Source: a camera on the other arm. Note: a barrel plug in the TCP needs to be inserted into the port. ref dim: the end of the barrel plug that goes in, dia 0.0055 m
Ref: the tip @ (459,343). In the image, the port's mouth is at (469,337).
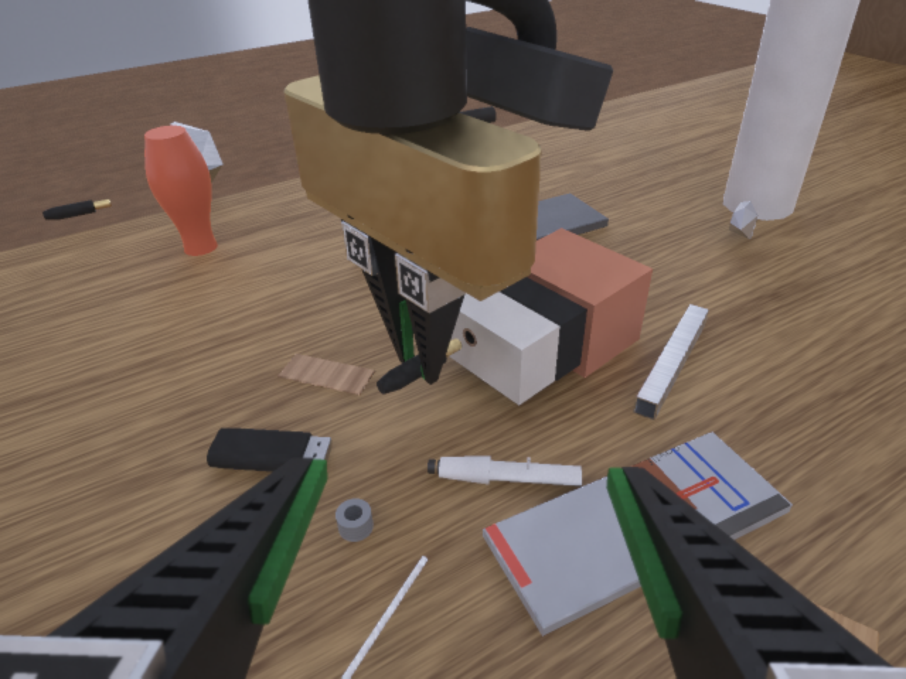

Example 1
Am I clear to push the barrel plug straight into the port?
Yes. It's lined up and straight, so guide it straight in.
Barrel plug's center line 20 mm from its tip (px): (423,363)
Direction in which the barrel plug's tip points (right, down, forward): [0.75, -0.42, 0.52]
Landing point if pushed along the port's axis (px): (469,337)
